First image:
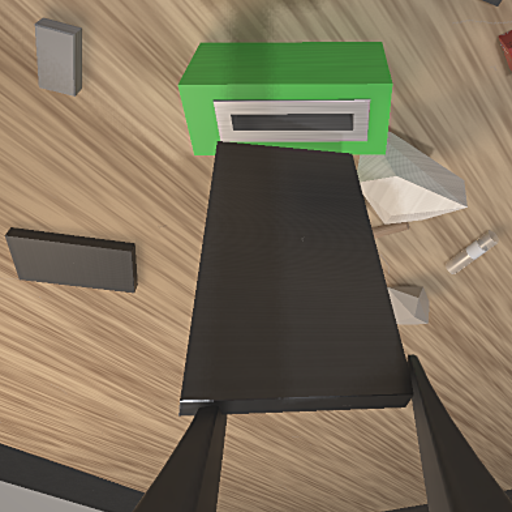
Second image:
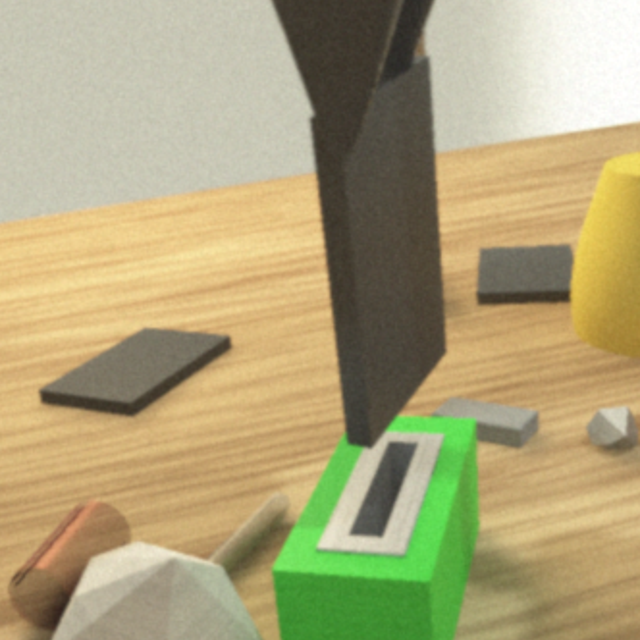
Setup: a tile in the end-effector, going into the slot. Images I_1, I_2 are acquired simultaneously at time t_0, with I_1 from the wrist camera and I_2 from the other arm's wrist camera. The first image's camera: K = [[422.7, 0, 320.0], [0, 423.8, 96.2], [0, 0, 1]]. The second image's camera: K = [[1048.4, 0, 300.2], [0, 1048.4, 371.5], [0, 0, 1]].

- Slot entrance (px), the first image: (292, 122)
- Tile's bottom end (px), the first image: (285, 153)
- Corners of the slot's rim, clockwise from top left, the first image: (230, 114), (354, 113), (353, 130), (233, 130)
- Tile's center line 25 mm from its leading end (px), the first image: (288, 205)
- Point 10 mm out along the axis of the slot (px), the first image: (291, 137)
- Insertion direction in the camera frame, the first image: [0.01, -0.56, 0.83]
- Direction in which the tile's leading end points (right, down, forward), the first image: [-0.11, -0.55, 0.83]
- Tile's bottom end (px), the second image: (400, 396)
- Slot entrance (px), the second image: (385, 485)
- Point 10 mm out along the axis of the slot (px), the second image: (383, 452)
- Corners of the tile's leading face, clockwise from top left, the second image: (424, 350), (446, 353), (372, 449), (347, 445)
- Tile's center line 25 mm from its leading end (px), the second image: (392, 309)
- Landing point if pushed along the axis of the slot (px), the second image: (405, 484)
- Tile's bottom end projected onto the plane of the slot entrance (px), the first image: (290, 112)
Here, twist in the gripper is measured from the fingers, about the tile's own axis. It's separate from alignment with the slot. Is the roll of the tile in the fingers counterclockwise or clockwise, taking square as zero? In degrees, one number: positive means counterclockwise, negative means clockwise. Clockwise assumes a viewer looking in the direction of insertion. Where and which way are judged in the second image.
-13
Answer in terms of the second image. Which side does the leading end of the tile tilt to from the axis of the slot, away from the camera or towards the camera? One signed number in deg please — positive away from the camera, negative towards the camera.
+7
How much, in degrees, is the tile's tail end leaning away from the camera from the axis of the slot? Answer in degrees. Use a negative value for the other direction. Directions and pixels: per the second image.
-7
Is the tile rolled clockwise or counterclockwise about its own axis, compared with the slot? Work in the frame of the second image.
Clockwise
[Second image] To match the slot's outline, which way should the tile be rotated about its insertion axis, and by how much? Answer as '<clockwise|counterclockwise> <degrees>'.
counterclockwise 13
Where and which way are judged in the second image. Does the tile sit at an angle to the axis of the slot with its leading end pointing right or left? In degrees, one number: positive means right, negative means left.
+1
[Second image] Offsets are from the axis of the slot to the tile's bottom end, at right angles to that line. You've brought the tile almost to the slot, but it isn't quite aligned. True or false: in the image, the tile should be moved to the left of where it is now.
True
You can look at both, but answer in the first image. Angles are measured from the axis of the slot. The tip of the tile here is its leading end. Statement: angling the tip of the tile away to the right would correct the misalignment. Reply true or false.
true
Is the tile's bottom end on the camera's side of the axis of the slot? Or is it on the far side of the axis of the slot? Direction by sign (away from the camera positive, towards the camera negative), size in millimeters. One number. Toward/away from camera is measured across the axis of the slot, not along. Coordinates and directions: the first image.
-5.1
